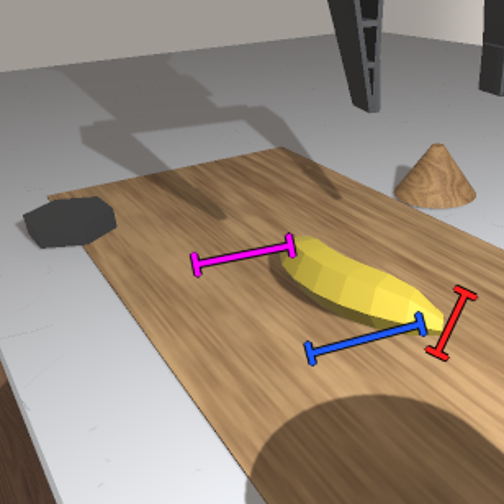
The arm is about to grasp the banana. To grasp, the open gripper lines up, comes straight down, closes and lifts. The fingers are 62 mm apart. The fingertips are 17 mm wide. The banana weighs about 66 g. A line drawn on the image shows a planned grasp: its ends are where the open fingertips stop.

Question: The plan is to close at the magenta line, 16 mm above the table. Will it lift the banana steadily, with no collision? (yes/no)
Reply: no
